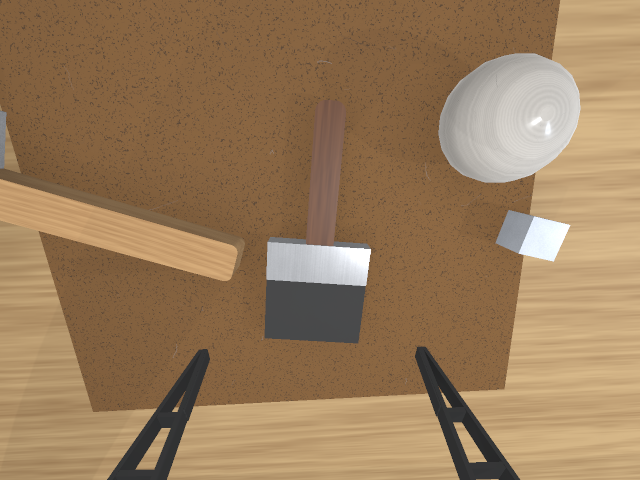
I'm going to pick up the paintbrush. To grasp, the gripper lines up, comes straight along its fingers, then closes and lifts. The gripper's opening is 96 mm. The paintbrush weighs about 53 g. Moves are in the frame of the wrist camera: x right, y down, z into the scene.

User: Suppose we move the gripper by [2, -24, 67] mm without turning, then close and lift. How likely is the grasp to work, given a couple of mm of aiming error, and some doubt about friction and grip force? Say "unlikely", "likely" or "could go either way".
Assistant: likely

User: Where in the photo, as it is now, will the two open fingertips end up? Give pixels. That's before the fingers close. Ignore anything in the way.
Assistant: [248, 281] and [387, 280]
